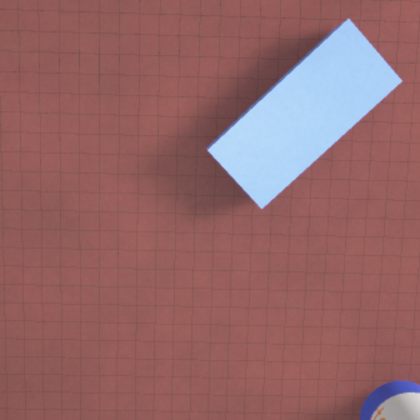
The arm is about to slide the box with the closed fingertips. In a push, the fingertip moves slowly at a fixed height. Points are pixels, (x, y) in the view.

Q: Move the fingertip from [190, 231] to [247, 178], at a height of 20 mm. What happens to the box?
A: It slides along with almost no turn.
